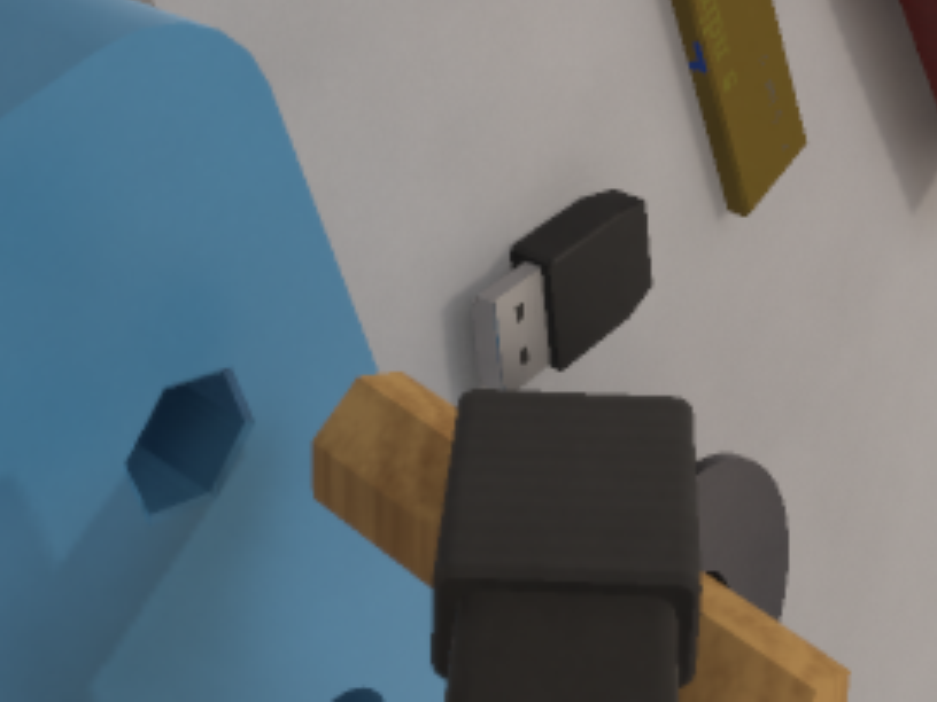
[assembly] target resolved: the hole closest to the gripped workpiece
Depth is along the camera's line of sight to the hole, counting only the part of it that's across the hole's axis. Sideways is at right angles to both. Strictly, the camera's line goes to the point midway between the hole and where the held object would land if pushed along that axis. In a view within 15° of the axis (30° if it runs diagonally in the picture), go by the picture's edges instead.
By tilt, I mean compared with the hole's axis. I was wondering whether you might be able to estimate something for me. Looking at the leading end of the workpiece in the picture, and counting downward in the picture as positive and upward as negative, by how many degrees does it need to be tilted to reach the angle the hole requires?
+4°

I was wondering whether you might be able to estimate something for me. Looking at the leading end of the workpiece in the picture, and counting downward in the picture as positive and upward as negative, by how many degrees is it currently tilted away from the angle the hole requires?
-4°

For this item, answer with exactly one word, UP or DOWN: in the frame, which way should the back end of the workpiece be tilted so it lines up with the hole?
UP

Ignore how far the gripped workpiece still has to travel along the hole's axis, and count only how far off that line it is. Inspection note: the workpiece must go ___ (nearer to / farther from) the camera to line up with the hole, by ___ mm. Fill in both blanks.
Nearer to, 3.7 mm

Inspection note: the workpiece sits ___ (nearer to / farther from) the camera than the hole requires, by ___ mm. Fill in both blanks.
Farther from, 3.7 mm

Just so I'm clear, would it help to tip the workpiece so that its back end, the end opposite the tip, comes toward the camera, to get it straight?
Yes

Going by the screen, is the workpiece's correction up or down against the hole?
The correction is down on the screen.

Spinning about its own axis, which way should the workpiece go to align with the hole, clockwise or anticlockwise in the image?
It should go anticlockwise.

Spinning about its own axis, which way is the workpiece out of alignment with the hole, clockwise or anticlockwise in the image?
It's out clockwise.
